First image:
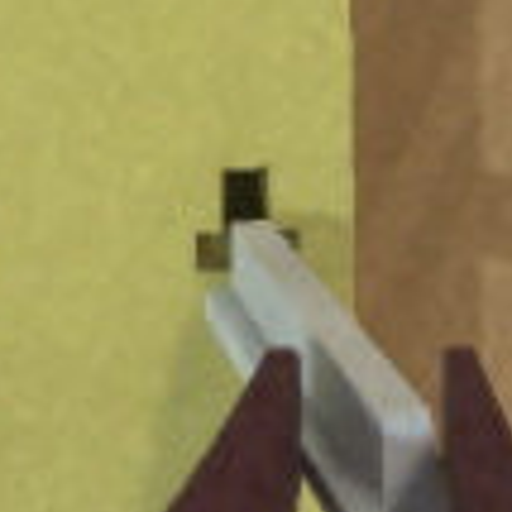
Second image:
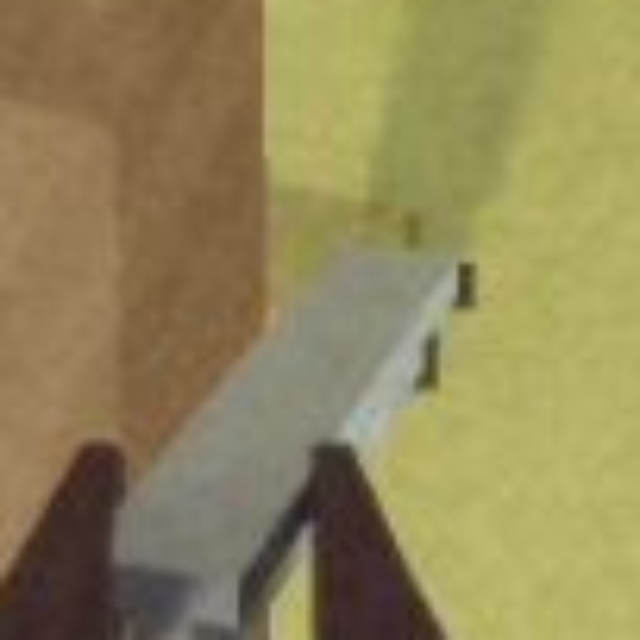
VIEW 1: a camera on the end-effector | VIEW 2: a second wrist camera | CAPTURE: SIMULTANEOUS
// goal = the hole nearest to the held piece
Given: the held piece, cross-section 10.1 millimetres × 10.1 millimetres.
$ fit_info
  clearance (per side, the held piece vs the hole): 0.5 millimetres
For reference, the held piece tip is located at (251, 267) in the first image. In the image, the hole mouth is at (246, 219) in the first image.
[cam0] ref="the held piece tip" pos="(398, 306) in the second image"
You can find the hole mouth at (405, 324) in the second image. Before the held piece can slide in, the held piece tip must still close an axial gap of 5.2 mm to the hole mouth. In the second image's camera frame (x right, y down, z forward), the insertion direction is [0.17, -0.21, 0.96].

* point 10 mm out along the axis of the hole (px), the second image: (392, 373)
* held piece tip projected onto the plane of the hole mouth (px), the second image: (405, 283)
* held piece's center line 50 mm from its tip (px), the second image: (174, 624)
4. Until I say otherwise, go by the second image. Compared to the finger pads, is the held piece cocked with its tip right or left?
right
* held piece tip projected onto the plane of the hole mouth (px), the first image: (248, 250)
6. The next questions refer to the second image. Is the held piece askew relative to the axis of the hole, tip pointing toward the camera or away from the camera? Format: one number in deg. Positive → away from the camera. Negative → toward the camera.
-4
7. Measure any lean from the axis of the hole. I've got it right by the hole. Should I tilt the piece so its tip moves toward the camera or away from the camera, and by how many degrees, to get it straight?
Tip away from the camera, 4°
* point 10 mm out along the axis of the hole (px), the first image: (253, 250)
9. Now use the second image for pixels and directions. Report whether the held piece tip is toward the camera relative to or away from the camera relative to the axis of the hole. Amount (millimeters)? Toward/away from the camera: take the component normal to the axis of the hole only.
toward, 3.5 mm
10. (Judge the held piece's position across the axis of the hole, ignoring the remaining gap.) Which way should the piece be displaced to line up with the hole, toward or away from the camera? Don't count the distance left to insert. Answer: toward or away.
away
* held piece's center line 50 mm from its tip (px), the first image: (397, 464)
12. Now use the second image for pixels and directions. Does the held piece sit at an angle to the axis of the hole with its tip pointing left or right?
right
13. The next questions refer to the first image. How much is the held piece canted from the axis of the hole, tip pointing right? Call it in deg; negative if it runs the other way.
-10
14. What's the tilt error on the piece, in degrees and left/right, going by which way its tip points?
10° left
